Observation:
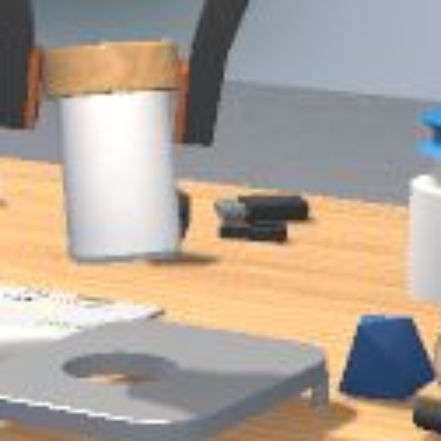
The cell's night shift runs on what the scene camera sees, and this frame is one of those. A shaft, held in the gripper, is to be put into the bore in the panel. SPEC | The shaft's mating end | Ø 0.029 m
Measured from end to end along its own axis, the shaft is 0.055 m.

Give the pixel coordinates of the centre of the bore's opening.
[120, 367]

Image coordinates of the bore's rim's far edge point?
[121, 352]

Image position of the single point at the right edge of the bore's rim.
[179, 367]

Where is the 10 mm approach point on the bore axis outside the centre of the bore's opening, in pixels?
[121, 330]

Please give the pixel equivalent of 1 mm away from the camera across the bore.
1.0

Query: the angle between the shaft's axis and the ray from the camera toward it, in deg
88

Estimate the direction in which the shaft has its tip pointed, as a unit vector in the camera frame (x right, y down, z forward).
[0.08, 1.00, 0.01]

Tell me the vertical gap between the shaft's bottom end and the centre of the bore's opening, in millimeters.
30.2

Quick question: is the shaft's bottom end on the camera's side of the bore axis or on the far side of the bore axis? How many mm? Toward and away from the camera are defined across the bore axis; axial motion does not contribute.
Can't tell exactly from this view: probably between 19.0 mm to the camera's side and 4.0 mm to the camera's side. A closer look or another angle would help.

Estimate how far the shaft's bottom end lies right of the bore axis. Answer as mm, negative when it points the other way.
0.9

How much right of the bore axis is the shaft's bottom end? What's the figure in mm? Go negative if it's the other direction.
0.9

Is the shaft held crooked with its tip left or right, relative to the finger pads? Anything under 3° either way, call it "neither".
Right

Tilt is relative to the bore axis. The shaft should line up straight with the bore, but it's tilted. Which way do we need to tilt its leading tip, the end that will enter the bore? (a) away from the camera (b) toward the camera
a

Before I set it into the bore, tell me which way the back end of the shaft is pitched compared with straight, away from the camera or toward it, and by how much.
Away from the camera by 10°
